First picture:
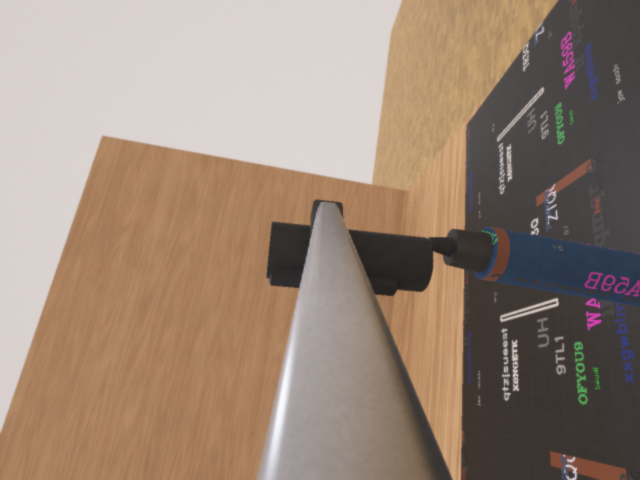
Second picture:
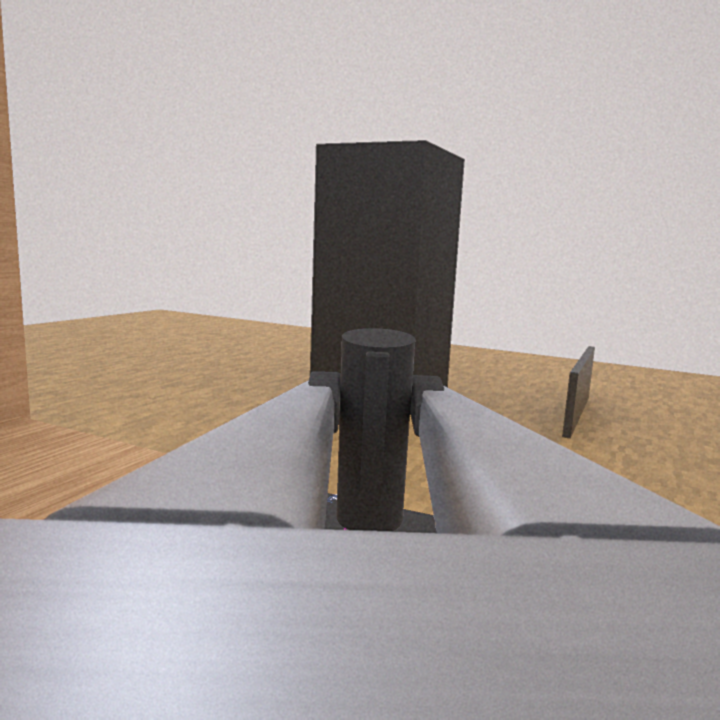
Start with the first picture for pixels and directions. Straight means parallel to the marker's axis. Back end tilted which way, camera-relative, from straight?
Toward the camera.

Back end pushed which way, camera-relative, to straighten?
Away from the camera.

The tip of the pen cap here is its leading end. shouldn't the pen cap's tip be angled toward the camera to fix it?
yes

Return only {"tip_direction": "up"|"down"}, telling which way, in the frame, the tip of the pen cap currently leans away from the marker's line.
{"tip_direction": "up"}

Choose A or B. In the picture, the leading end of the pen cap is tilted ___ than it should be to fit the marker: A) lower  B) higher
B

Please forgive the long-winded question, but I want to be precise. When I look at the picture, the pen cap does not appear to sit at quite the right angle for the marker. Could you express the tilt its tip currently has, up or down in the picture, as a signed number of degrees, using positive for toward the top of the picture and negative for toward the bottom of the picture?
+4.1°

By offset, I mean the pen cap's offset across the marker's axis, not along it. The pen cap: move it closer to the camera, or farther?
Farther

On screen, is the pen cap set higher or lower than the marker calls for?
lower
